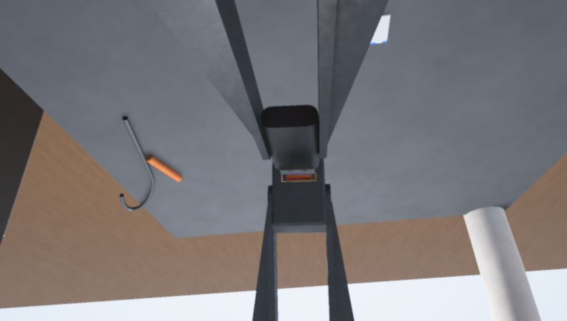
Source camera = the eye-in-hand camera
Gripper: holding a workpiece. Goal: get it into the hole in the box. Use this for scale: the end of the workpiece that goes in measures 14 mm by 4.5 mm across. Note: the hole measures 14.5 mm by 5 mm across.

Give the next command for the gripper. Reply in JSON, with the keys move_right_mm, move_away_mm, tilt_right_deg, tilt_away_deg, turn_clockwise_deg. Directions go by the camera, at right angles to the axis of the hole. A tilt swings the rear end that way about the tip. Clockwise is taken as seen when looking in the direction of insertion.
{"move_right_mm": 0.0, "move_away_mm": 0.0, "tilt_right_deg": 0, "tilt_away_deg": 0, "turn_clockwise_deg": 0}
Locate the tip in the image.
(297, 169)
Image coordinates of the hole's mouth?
(298, 175)
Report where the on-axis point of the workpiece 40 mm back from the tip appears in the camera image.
(290, 125)
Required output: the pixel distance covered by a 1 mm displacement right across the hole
2.3
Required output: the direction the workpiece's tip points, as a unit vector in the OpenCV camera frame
[0.09, 0.37, 0.92]
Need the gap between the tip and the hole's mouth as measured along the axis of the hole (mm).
7.4 mm
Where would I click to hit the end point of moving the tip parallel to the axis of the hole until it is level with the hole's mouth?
(298, 175)
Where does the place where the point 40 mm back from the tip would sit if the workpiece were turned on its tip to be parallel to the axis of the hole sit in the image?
(290, 125)
